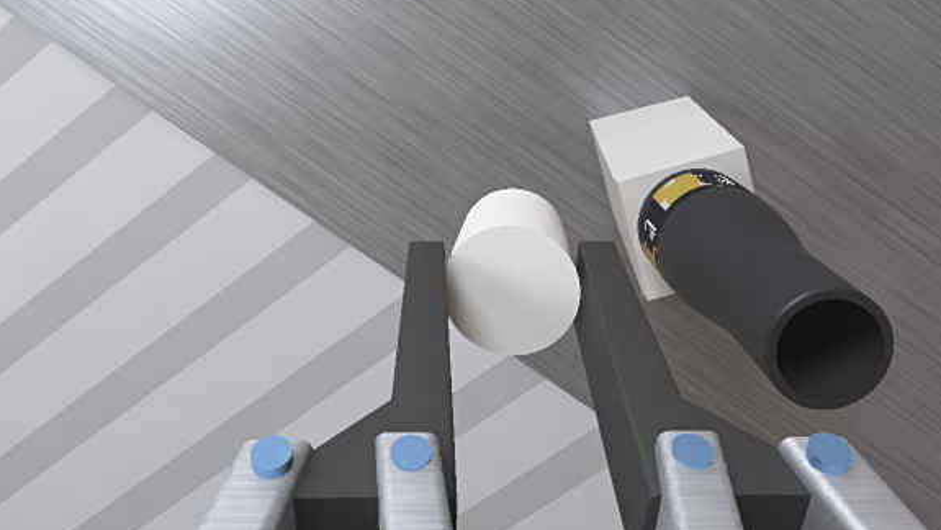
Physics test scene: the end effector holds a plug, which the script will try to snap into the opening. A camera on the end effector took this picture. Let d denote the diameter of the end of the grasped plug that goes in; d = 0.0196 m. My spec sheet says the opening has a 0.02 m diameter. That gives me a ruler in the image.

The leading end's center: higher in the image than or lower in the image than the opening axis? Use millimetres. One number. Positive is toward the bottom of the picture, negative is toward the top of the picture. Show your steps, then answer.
Leading end at (513, 238), opening at (830, 350)
Gap along the axis ≈ 1.3 mm
Pushed straight in, it lands at (512, 235)
Its miss has a component of 116.5 px toward the top of the picture
Scale that way ≈ 5.24 px/mm
Offset = 116.5 / 5.24 = 22.2 mm
So: -22.2

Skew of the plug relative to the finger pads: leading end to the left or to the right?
right

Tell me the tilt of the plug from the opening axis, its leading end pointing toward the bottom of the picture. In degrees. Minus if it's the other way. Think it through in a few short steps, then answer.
Leading end at (513, 238)
20 mm back along its center line: (511, 280)
If it were straight, that would be at (527, 278)
The difference has a component of 2.7 px toward the bottom of the picture
At about 6.14 px/mm, that's 2.7 / 6.14 = 0.4 mm
Its back end leans asin(0.4 / 20) = 1° that way, so its leading end points toward the top of the picture
So: -1

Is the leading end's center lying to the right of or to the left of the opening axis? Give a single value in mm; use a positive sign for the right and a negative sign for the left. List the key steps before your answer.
Leading end at (513, 238), opening at (830, 350)
Gap along the axis ≈ 1.3 mm
Pushed straight in, it lands at (512, 235)
Its miss has a component of 323.0 px to the left
Scale that way ≈ 5.47 px/mm
Offset = 323.0 / 5.47 = 59.0 mm
So: -59.0

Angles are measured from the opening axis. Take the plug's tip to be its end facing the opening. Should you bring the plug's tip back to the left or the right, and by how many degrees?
The left, 7°

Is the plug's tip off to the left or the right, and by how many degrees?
The right, 7°

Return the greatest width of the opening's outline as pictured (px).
109

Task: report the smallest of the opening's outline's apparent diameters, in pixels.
99

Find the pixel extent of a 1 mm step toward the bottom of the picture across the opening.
5.1

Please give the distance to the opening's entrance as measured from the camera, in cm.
18.4 cm

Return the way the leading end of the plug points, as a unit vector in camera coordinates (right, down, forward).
[0.11, -0.18, 0.98]
